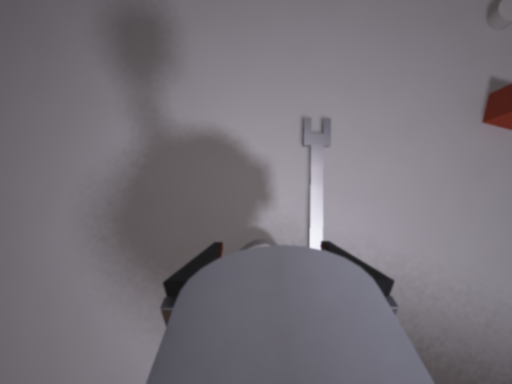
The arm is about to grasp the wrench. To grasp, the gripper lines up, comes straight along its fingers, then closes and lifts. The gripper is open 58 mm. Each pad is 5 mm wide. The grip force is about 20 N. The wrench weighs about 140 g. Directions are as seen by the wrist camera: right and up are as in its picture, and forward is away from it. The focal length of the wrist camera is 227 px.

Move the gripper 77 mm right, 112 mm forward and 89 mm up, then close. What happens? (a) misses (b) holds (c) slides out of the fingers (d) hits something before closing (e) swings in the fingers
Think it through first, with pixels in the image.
Open fingertips: (308, 139) and (362, 138)
Their height above the table: 4 mm
Way in: a finger hits the wrench at (308, 142).
Answer: d

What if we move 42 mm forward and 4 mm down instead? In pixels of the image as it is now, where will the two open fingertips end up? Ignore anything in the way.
(230, 237) and (304, 236)

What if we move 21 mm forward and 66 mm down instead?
(227, 332) and (311, 332)

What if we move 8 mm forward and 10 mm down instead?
(224, 256) and (316, 255)
